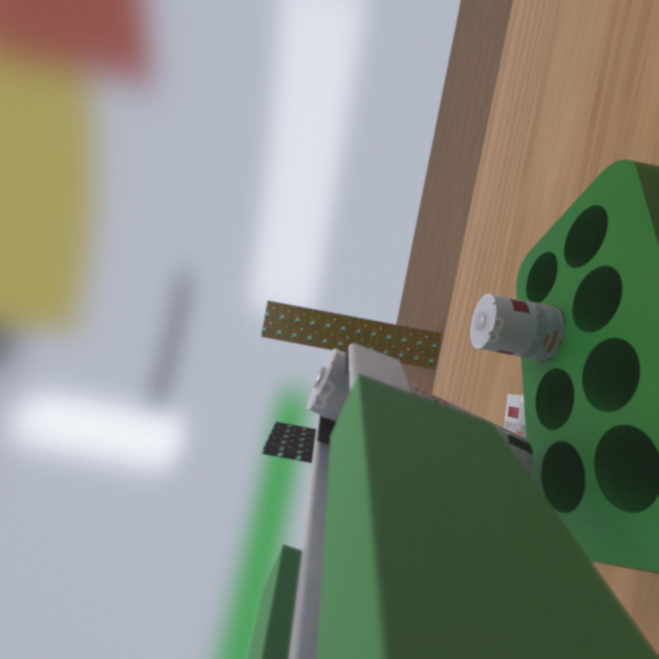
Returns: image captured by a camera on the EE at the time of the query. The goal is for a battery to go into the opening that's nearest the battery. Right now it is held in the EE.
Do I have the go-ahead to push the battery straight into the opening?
Not yet. Swing the battery's back end 13° down in the image and 8° farther from the camera, pivoting on its tip. Move the battery 5.8 mm closer to the camera. Then slide it straight in.

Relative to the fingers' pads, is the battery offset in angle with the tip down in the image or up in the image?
down

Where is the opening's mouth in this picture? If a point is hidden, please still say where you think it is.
[561, 475]

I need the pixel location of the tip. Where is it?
[510, 465]

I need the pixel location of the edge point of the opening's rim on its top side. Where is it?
[562, 440]

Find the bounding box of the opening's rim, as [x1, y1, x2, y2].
[541, 440, 585, 512]

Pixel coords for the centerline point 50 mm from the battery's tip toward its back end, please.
[376, 404]

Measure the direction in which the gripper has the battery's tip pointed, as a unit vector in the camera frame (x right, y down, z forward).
[0.90, 0.43, 0.09]

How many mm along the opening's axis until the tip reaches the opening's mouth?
13.3 mm

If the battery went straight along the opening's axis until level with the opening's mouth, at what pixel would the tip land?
[550, 473]
